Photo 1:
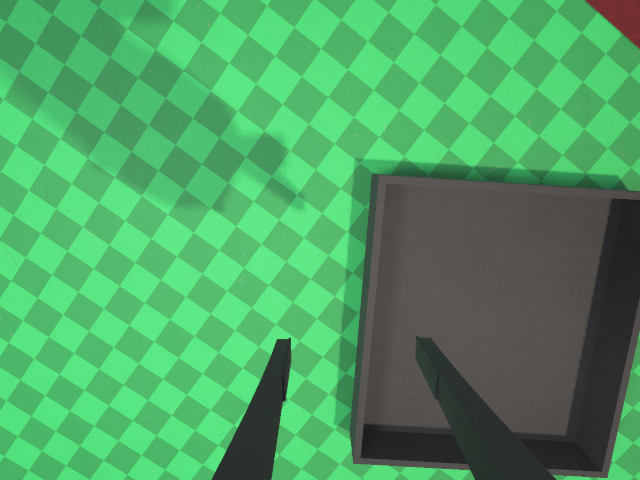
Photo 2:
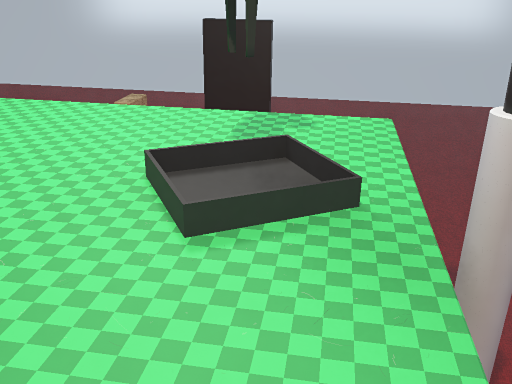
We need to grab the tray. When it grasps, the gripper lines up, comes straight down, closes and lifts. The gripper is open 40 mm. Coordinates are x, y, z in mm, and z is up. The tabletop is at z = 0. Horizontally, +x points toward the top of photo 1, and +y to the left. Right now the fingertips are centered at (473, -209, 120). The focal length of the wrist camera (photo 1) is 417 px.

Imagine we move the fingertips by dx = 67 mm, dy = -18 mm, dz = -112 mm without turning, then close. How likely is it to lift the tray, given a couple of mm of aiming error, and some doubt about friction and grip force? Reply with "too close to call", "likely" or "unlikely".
unlikely

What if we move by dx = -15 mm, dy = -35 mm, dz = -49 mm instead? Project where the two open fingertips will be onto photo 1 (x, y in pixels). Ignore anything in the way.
(377, 332) and (467, 331)

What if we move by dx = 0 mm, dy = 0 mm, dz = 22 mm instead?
(285, 385) and (434, 383)

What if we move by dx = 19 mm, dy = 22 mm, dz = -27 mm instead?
(237, 270) and (343, 269)

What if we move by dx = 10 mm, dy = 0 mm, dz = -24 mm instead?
(295, 294) and (402, 293)

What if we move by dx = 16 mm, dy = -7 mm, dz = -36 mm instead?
(315, 272) and (415, 270)

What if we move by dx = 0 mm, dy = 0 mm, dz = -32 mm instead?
(296, 312) and (397, 311)

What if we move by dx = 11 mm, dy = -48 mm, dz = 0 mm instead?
(441, 317) and (567, 315)

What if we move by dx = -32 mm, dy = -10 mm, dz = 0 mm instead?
(321, 438) and (440, 436)
